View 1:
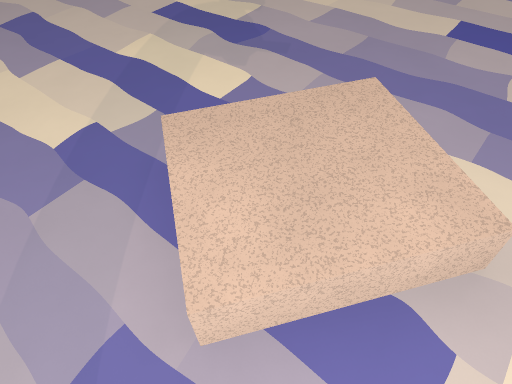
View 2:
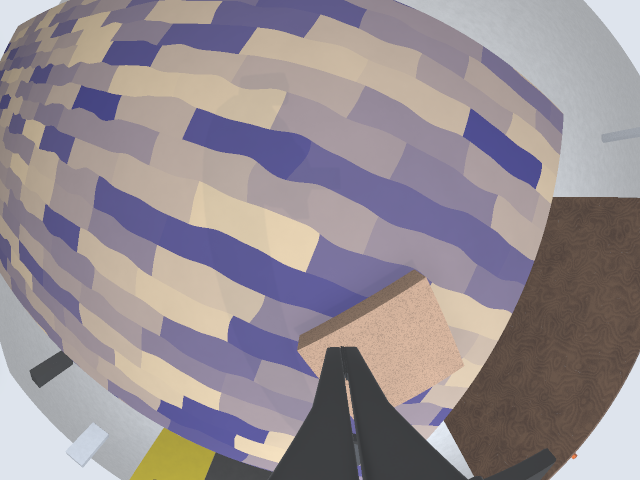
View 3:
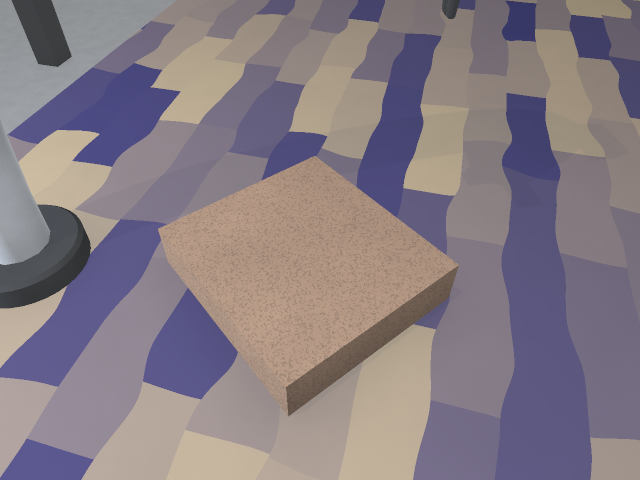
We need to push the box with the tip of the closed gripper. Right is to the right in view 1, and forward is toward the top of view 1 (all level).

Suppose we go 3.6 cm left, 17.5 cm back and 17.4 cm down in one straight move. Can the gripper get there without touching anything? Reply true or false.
false
